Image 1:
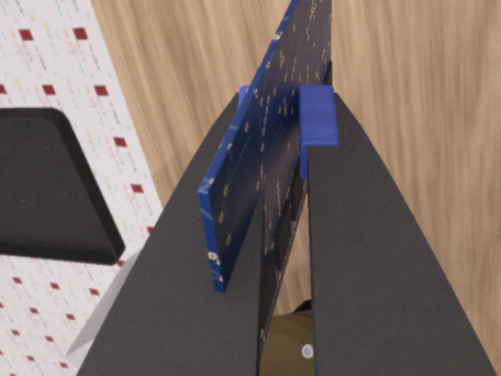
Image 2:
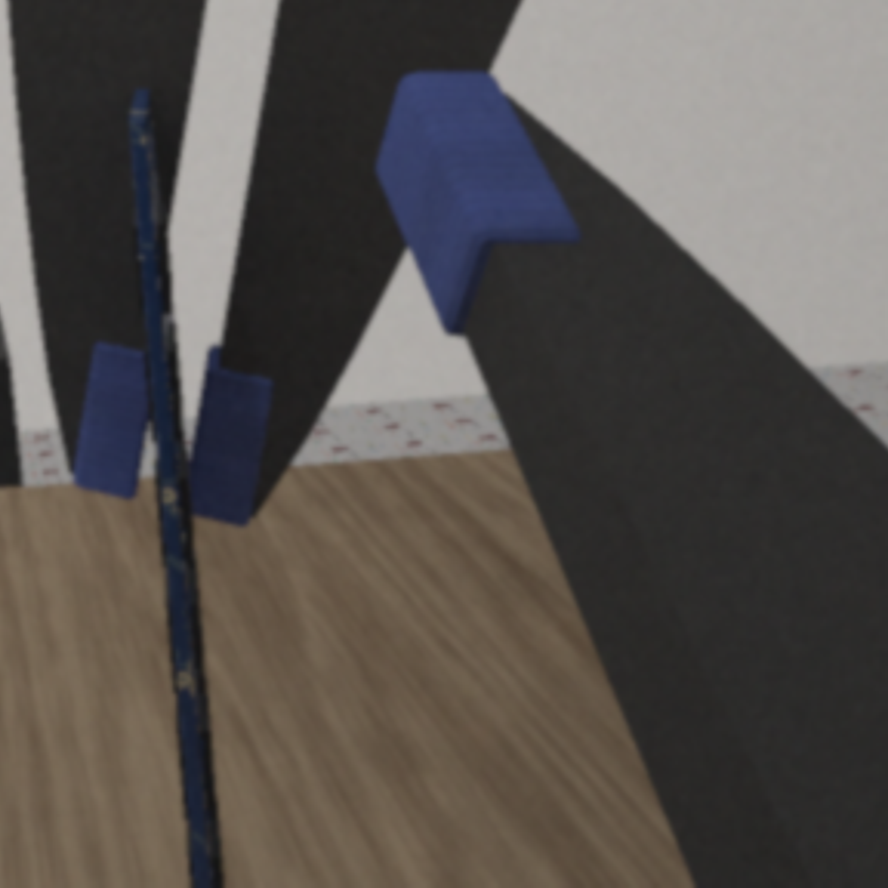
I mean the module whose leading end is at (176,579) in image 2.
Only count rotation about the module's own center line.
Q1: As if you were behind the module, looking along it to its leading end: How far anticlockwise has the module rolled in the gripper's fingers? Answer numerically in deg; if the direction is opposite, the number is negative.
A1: -14
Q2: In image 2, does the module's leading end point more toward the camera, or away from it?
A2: toward
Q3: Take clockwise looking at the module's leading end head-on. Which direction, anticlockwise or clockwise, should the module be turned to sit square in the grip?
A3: clockwise
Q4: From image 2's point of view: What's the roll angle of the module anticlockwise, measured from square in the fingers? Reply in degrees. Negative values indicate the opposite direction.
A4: +14
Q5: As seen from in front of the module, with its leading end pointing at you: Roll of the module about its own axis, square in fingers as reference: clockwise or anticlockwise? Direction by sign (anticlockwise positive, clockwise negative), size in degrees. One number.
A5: +14
